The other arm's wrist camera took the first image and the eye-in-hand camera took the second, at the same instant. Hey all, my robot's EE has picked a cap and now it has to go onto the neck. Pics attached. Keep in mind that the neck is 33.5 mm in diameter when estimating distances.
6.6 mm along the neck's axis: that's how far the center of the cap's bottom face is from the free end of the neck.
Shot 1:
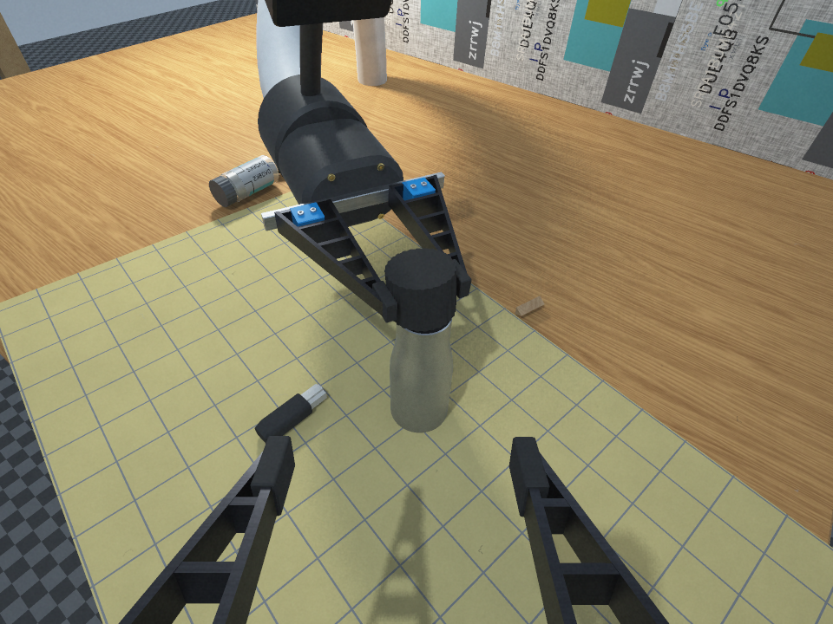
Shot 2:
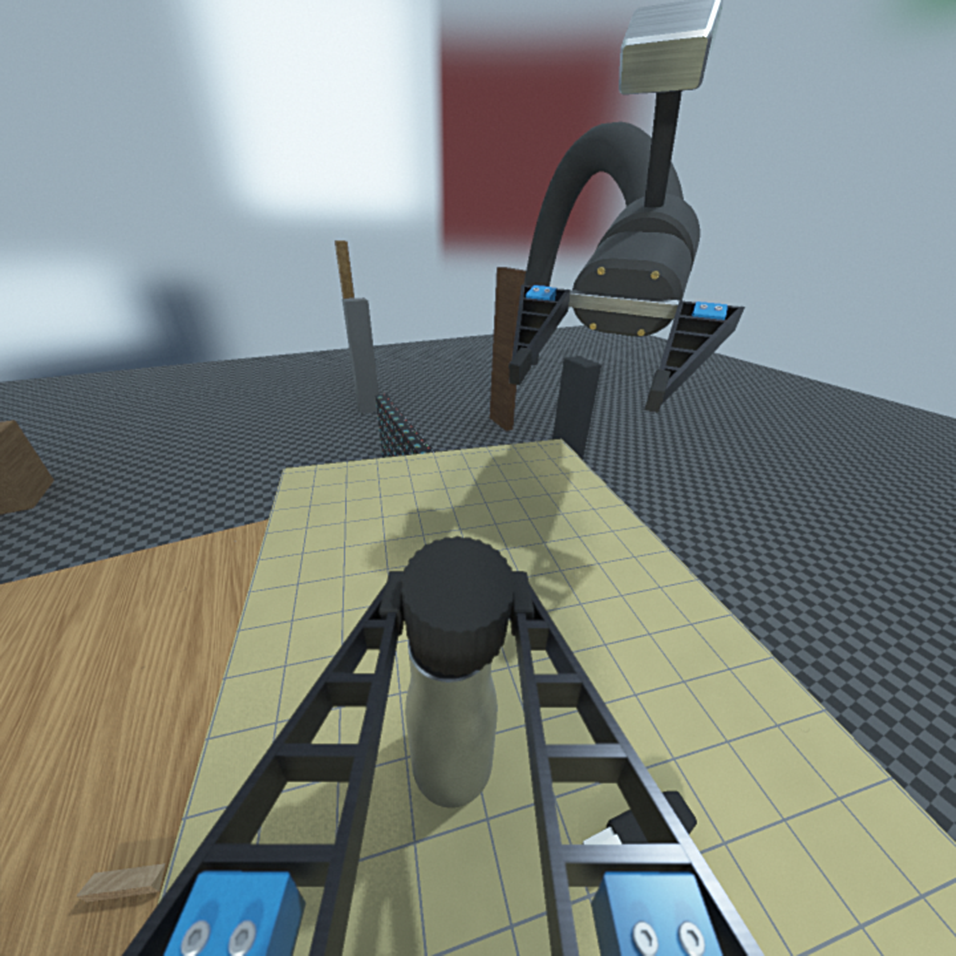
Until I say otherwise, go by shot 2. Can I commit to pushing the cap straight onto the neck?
No. Swing the cap's top 7° further from the camera, pivoting on its leading end. Move the cap 2 mm to the left and 2 mm nearer to the camera. Then push it straight on.

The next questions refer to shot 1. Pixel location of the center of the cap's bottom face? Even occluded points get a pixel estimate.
(422, 308)

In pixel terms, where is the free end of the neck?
(424, 313)

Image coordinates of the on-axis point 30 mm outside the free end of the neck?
(426, 275)

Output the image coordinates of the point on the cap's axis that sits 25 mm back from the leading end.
(420, 273)

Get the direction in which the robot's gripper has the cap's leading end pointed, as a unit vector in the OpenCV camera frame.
[0.05, 0.76, 0.65]

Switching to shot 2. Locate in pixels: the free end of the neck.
(450, 639)

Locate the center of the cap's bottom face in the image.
(456, 624)

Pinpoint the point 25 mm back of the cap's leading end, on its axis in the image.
(458, 585)

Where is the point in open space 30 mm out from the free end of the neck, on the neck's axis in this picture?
(449, 585)

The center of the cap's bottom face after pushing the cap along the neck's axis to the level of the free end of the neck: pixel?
(456, 635)

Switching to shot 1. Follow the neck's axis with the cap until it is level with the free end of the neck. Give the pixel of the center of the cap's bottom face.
(422, 316)

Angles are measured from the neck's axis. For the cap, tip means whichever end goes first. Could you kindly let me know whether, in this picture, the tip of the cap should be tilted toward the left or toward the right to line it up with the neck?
The tip should be tilted toward the left.

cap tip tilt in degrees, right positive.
5

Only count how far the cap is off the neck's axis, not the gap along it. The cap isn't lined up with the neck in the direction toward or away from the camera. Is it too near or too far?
Too near

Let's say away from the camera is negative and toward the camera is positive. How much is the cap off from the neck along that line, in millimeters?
+3 mm
